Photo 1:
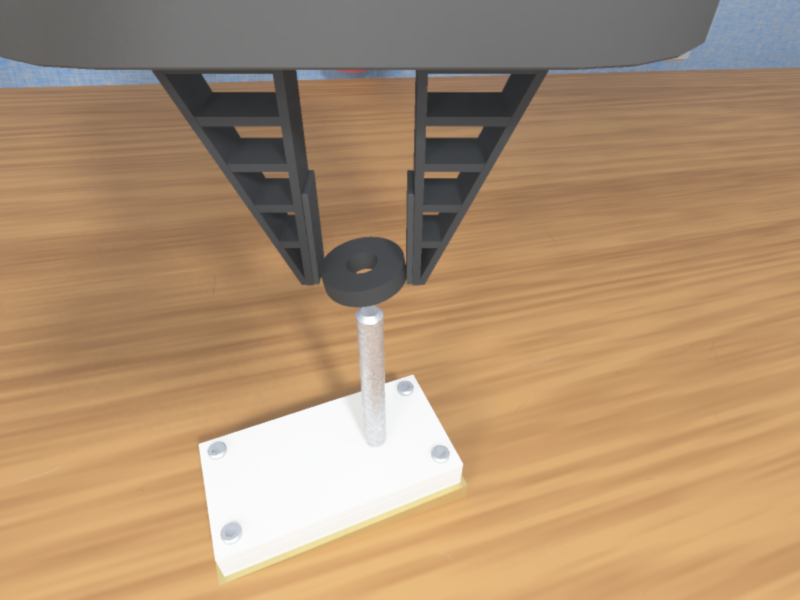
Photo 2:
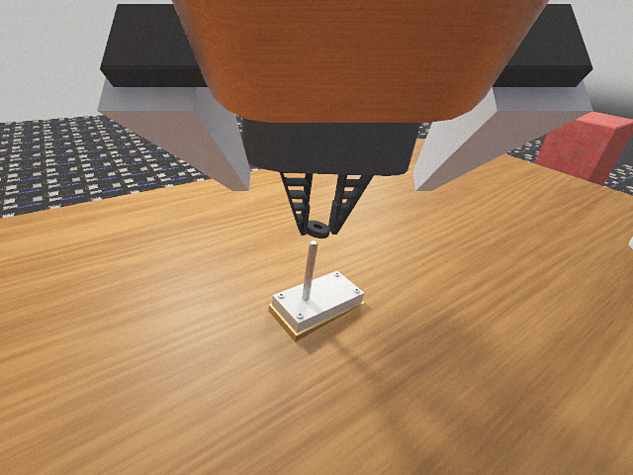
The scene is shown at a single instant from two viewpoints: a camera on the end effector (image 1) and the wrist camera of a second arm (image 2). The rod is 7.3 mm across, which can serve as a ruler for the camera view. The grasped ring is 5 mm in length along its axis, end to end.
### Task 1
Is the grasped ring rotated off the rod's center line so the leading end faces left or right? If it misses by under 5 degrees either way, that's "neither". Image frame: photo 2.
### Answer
Left

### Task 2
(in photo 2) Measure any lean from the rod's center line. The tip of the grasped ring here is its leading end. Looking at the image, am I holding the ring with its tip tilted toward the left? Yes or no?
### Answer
Yes

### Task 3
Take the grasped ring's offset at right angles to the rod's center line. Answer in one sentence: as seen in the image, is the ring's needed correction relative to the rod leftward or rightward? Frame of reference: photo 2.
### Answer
Its needed correction is leftward.

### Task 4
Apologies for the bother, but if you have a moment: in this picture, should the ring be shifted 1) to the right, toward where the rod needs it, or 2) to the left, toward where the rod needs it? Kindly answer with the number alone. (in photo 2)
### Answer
2

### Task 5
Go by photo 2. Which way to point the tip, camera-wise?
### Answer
Away from the camera.

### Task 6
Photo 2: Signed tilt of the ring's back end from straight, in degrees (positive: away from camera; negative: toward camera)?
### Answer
+4°

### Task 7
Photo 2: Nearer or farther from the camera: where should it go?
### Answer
farther

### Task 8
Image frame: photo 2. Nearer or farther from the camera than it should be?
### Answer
nearer
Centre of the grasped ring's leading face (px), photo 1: (365, 278)
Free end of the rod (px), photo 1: (369, 311)
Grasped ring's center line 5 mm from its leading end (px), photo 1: (362, 263)
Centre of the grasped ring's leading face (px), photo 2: (316, 232)
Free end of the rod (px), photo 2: (313, 242)
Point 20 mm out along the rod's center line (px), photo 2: (316, 221)
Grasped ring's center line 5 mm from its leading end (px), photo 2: (317, 226)
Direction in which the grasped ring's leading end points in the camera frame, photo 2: [-0.26, 0.86, 0.43]
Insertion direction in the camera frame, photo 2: [-0.13, 0.86, 0.50]
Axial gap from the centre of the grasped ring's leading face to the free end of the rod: 1.0 cm
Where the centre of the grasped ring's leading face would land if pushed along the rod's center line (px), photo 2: (314, 243)
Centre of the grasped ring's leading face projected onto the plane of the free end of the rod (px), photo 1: (367, 308)

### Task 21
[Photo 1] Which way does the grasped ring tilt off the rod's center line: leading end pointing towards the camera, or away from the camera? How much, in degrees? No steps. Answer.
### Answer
0 degrees
